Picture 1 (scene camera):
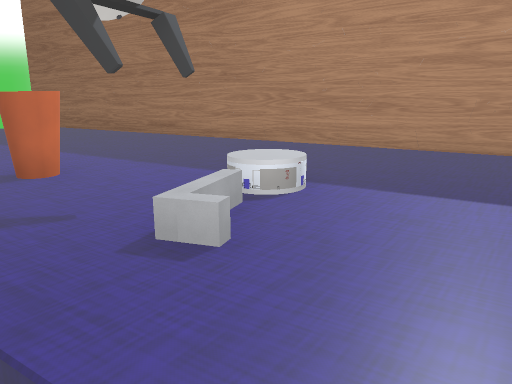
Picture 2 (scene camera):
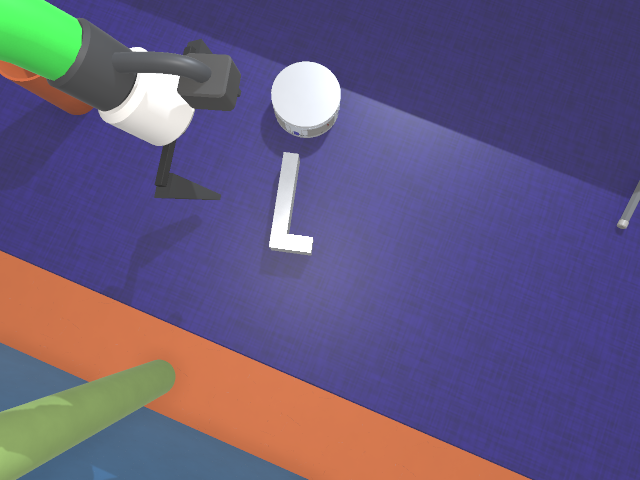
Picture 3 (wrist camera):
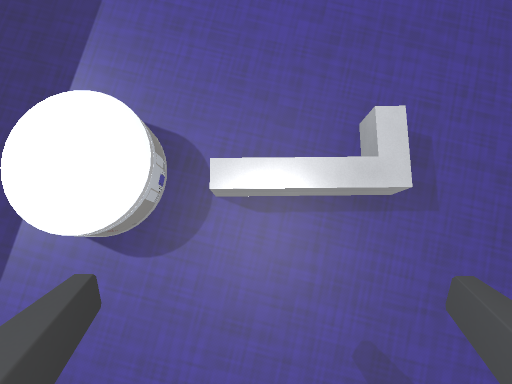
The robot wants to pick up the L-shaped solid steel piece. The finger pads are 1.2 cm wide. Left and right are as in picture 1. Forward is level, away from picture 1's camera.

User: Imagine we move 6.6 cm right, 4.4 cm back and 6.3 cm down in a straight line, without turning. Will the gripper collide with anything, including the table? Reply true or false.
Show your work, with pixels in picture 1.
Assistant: Path of the gripper's tip: (157, 72) to (233, 151)
Height above the table: 11.7 cm to 5.4 cm
Nothing is in the way.
Answer: false
